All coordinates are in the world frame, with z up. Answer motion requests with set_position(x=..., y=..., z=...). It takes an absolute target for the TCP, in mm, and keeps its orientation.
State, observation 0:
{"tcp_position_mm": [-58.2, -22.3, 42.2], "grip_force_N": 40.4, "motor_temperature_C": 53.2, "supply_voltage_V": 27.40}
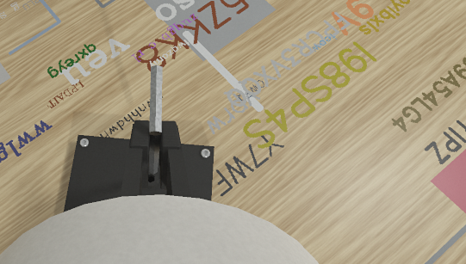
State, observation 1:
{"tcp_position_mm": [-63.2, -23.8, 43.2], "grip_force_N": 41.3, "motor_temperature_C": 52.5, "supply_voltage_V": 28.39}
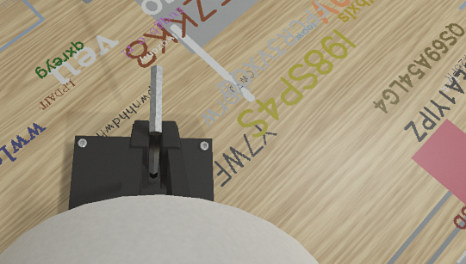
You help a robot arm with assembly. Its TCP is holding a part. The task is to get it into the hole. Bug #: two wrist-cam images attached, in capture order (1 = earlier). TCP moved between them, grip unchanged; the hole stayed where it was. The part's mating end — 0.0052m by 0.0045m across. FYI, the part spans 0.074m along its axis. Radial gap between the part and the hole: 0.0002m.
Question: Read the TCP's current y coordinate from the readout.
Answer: -23.8
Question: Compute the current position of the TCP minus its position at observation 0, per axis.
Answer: [-5.0, -1.5, 1.0]
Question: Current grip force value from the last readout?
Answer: 41.3 N
